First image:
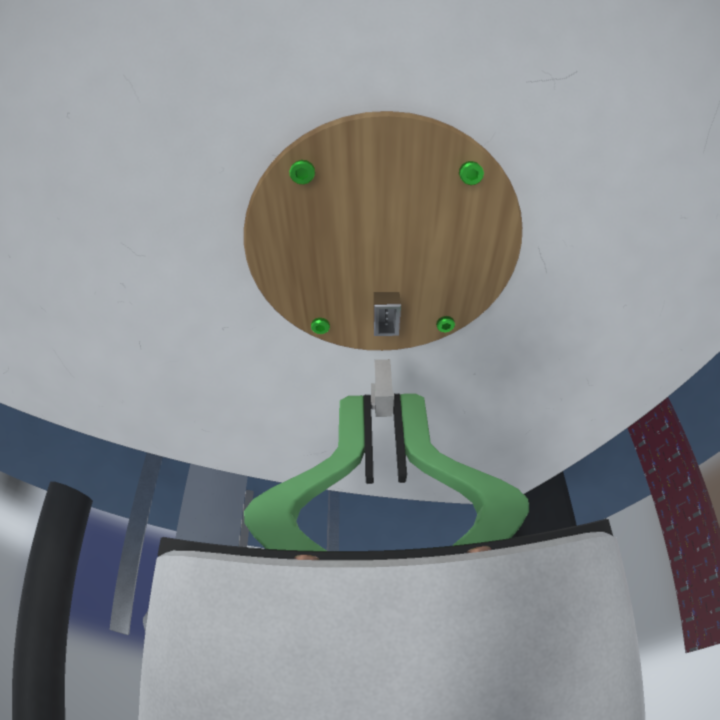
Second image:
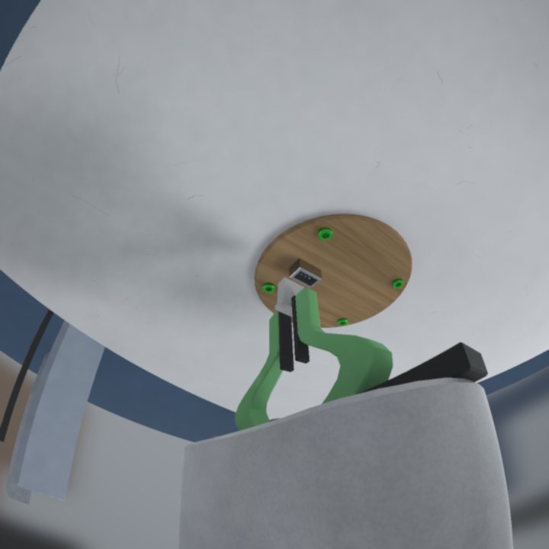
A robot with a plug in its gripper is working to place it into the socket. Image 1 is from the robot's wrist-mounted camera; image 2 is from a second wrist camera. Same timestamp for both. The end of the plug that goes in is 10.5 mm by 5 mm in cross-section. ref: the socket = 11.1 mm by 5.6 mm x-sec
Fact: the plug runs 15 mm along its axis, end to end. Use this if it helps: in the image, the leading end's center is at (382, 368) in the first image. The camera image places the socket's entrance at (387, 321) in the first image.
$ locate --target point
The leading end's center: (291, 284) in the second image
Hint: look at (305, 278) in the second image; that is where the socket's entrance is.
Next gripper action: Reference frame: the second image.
Move the plug 6.9 mm right and 8.5 mm away from the camera. Then push it straight in.
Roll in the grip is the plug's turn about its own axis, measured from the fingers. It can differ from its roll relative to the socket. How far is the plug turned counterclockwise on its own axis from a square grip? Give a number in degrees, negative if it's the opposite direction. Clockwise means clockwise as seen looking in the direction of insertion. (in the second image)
0
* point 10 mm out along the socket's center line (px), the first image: (389, 343)
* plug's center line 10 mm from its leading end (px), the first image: (383, 394)
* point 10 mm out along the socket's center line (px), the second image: (307, 294)
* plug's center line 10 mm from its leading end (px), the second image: (291, 302)
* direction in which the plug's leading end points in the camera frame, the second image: [0.04, -0.70, 0.71]
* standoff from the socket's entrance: 11.1 mm
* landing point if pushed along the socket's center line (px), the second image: (290, 267)
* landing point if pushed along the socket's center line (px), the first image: (380, 344)
